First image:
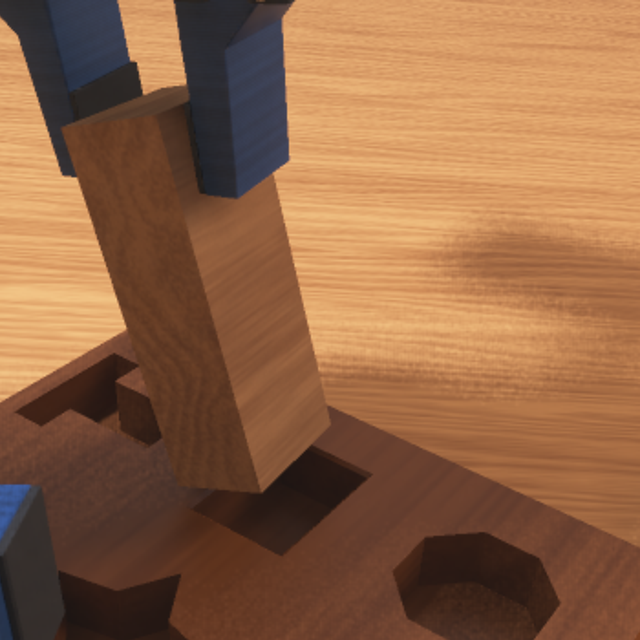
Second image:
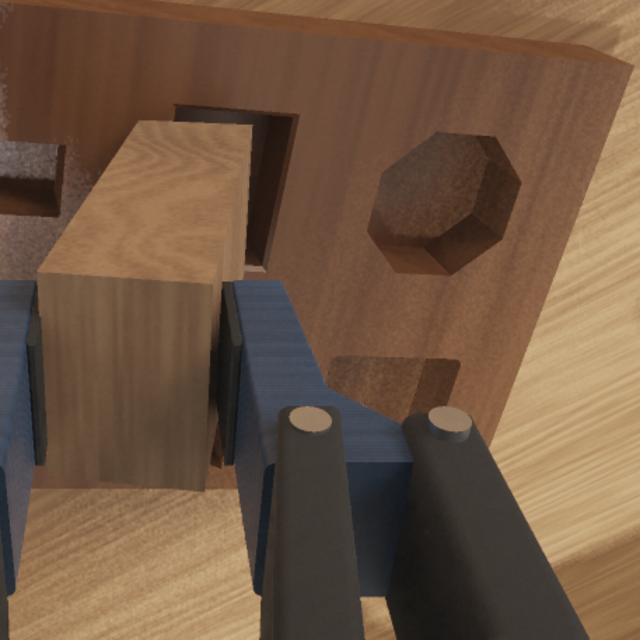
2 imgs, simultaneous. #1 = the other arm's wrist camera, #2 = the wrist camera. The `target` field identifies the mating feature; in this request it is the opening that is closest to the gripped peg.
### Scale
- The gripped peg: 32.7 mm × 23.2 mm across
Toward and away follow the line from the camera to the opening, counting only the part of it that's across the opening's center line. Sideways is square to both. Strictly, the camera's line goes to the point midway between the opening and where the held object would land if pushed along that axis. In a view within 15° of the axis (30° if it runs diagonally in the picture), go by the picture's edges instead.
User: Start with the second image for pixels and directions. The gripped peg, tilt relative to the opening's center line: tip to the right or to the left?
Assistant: Right

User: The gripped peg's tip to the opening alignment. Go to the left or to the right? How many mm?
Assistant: Right, 6.1 mm

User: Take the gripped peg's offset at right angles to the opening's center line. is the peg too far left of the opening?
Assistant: yes

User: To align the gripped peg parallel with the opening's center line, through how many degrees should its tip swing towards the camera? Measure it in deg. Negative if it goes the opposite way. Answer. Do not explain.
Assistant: 12

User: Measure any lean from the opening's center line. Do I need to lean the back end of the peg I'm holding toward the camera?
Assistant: No.

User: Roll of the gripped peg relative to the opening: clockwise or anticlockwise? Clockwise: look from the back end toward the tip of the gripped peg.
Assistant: Anticlockwise

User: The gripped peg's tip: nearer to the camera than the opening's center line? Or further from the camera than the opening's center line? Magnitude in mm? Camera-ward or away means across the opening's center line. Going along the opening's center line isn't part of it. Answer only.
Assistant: Nearer, 5.2 mm

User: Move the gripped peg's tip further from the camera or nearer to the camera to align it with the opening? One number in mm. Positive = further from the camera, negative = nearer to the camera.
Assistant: 5.2
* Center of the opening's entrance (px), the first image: (281, 489)
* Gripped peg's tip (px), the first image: (256, 454)
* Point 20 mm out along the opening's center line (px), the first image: (283, 421)
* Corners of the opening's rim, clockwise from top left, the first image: (191, 505), (282, 434), (367, 474), (280, 553)
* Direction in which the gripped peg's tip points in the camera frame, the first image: [0.19, 0.83, 0.52]
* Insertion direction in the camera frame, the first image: [-0.07, 0.73, 0.68]
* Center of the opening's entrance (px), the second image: (222, 192)
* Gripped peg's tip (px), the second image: (193, 199)
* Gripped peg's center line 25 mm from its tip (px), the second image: (177, 242)
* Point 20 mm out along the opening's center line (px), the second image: (244, 229)
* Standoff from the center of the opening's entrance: 6.4 mm
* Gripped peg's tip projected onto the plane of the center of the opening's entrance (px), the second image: (187, 188)
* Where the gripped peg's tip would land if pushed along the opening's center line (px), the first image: (256, 475)

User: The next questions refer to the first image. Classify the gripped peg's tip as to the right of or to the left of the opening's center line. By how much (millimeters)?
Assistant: Left, 6.1 mm

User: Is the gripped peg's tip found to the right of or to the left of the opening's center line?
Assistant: Left
